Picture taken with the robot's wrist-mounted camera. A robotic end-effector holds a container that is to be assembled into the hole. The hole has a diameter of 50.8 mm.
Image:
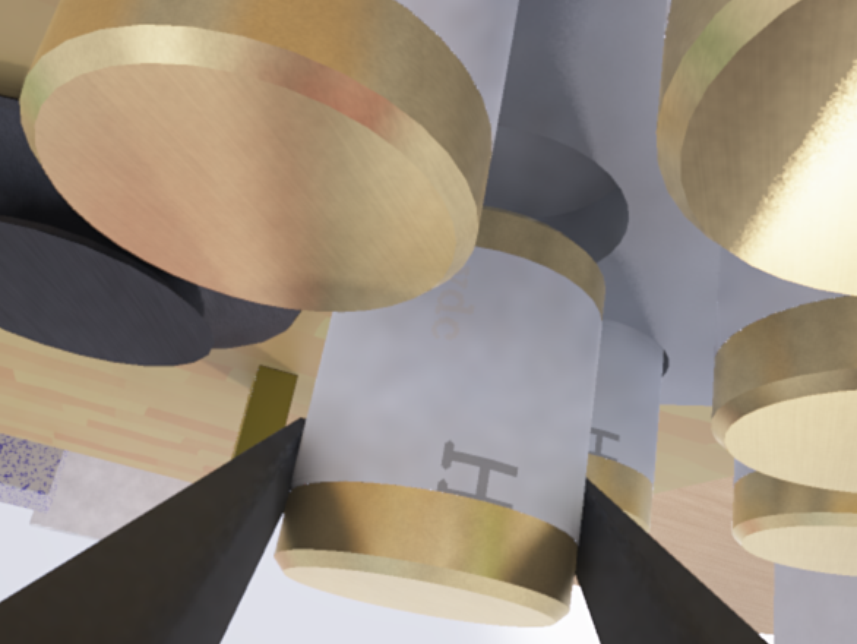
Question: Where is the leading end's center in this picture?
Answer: (475, 271)
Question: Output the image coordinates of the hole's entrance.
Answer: (492, 213)
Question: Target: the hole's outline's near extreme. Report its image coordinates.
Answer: (507, 127)
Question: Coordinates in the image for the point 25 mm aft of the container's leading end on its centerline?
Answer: (453, 396)
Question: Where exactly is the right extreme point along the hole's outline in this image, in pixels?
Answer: (624, 234)
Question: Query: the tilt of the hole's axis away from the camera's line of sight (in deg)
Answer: 56.9
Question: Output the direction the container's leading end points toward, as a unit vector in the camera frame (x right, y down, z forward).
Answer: [0.18, -0.91, 0.37]
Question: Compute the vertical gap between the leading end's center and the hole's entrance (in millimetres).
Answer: 13
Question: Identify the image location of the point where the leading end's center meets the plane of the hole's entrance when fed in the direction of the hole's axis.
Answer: (485, 213)
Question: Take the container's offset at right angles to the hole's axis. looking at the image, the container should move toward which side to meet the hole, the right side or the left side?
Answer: the right side
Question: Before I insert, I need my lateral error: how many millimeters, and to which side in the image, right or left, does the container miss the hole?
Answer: 1 mm, left
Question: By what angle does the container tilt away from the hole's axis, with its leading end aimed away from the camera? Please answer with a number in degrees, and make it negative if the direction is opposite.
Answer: 0.1
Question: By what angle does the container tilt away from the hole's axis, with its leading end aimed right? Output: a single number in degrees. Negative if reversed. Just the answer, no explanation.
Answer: 0.1
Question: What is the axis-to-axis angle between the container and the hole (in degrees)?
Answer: 0.2
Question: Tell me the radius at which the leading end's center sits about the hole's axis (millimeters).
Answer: 1
